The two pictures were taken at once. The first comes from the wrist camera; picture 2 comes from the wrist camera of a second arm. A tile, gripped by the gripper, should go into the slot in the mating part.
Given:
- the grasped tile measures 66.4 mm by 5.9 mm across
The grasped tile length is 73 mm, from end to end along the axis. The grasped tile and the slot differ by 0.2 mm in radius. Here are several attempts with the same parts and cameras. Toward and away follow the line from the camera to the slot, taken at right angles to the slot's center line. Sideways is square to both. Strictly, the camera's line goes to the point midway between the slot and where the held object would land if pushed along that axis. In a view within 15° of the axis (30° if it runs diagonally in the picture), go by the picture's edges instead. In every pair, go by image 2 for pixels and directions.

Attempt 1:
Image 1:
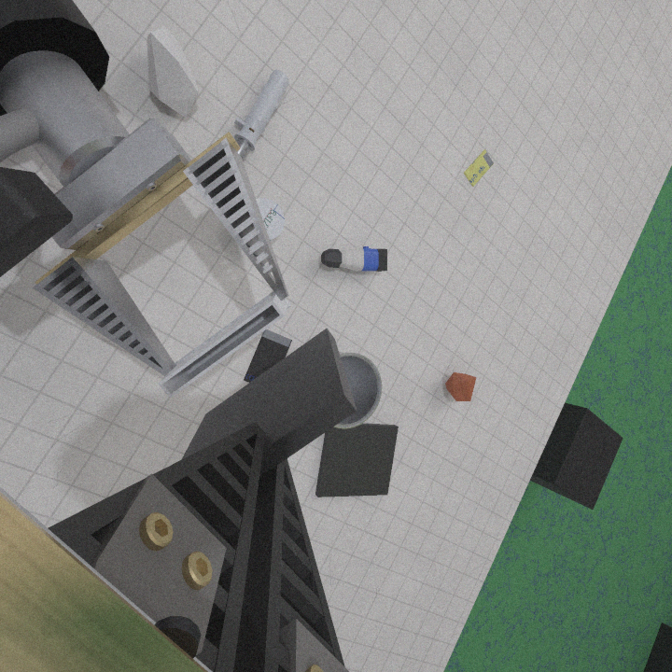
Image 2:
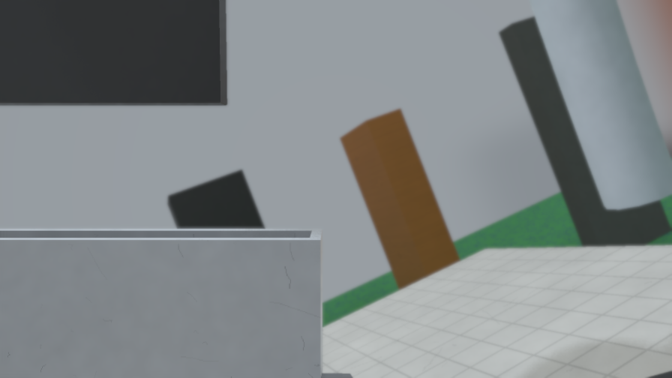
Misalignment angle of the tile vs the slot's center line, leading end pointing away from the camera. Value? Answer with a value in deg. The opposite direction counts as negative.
-1
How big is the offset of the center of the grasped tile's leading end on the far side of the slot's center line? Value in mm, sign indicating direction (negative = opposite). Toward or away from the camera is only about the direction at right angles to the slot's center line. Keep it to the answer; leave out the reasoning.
25
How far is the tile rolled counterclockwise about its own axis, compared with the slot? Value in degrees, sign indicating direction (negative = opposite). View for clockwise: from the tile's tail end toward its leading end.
0
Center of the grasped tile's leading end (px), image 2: (41, 104)
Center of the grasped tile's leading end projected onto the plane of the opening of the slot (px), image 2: (45, 215)
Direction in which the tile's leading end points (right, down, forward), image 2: [0.00, 1.00, 0.06]

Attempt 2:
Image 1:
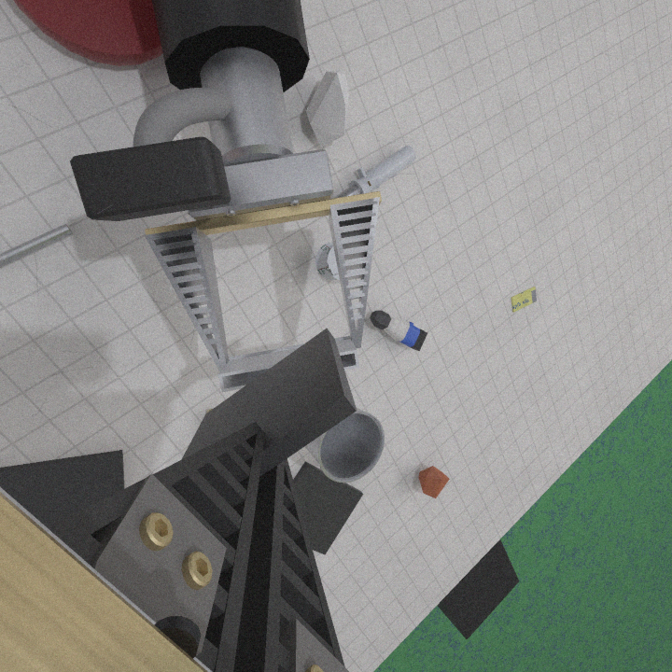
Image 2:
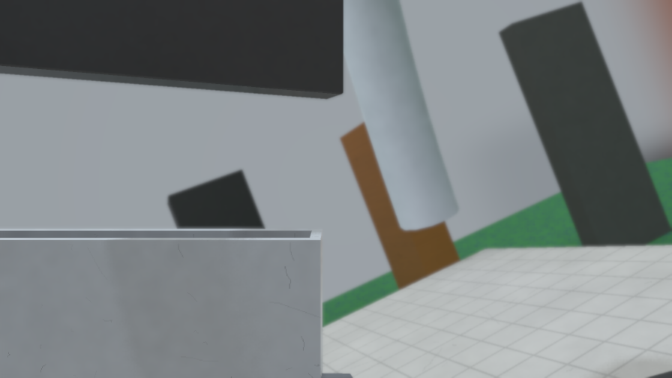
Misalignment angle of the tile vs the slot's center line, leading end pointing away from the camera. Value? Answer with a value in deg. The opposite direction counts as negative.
-4
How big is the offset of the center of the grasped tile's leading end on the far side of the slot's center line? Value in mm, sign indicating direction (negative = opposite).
-7
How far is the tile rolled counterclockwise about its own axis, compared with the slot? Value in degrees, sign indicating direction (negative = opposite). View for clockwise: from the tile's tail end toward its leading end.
26
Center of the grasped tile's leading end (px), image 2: (114, 79)
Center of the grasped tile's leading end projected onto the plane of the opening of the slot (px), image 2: (119, 239)
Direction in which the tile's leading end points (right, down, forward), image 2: [0.00, 1.00, 0.00]

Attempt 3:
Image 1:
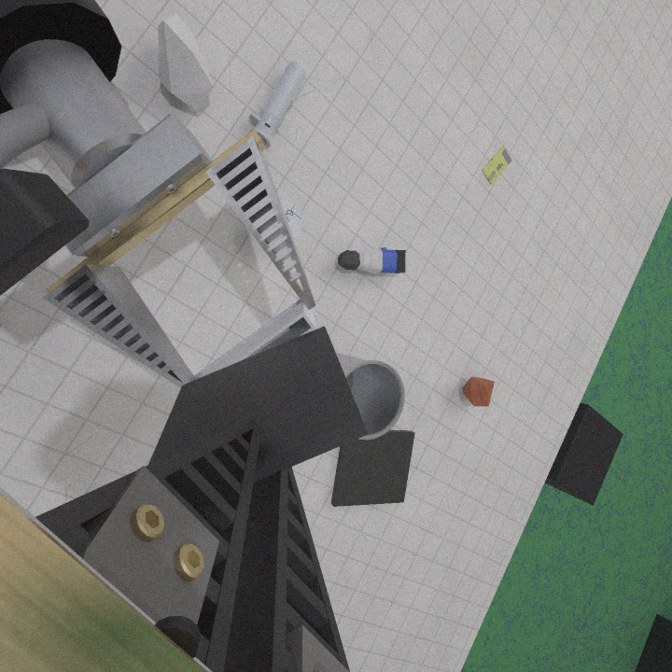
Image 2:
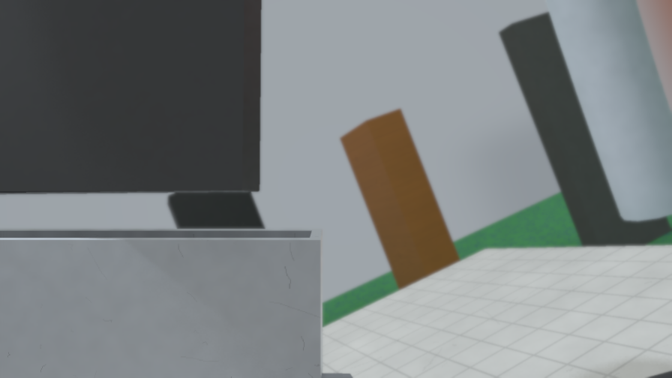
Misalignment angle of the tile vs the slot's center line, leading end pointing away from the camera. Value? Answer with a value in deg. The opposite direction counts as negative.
-7
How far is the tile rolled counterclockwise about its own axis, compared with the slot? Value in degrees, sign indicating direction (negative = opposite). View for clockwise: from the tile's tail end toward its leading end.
-14
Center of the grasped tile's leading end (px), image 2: (39, 193)
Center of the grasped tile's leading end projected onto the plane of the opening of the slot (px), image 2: (40, 234)
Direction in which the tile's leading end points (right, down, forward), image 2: [0.00, 1.00, -0.05]

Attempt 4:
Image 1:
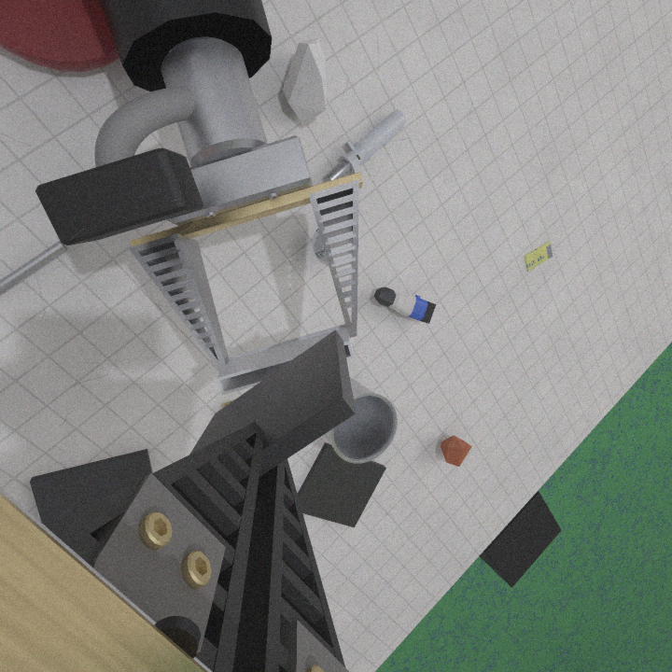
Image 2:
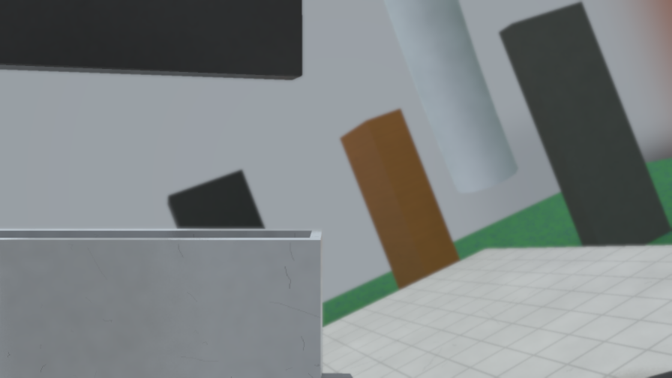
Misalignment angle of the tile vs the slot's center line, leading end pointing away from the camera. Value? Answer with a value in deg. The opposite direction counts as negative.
0
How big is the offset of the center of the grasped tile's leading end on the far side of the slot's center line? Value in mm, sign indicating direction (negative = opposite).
-3
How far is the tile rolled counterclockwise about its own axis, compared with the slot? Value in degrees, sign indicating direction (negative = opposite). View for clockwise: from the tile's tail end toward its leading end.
19
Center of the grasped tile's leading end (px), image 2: (62, 69)
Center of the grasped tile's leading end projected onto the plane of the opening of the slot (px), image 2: (69, 238)
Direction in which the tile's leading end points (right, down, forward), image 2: [0.00, 1.00, 0.08]

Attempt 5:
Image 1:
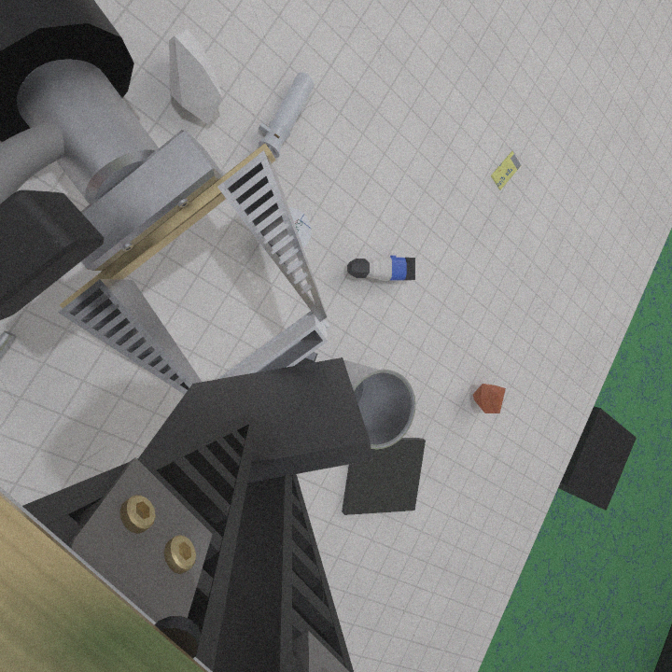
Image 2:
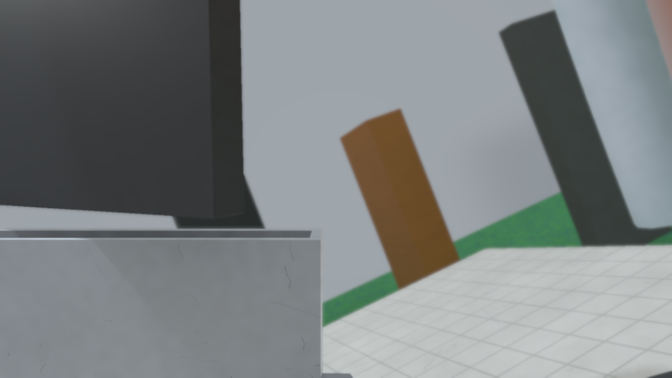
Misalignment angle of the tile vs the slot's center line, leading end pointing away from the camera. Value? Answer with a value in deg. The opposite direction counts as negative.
-1
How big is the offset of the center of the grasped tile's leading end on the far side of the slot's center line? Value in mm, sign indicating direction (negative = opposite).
3
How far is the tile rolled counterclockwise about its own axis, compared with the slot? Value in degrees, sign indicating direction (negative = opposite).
-27
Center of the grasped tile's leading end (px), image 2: (51, 205)
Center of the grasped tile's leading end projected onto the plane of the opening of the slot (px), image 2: (52, 232)
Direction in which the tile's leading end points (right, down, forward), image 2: [0.01, 1.00, 0.07]

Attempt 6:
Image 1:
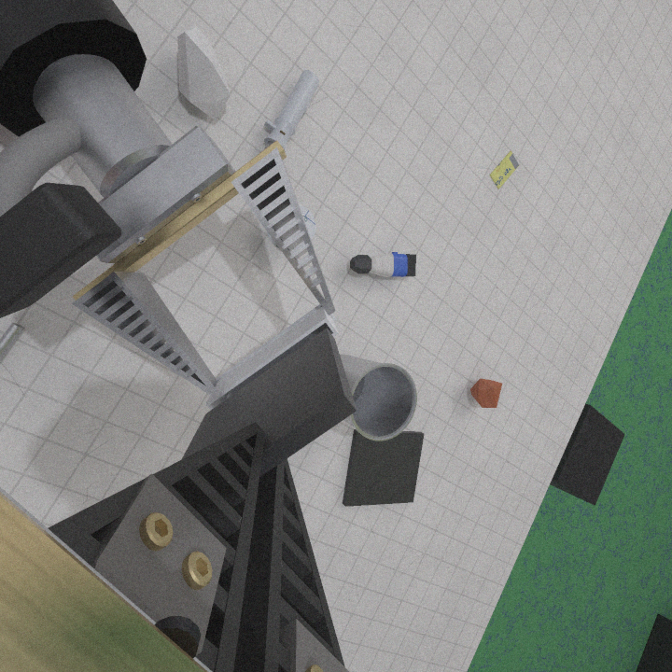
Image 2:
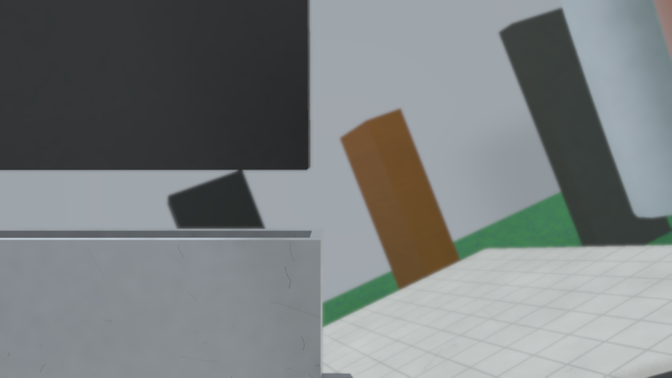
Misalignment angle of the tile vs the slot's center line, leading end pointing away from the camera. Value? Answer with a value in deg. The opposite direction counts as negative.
0
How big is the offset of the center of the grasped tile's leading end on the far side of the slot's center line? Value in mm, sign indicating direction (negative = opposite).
0
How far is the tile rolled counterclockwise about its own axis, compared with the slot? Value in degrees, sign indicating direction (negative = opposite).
0
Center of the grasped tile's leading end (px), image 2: (82, 169)
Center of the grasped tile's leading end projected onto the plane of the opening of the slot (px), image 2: (84, 234)
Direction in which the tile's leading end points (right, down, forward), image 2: [0.00, 1.00, 0.08]
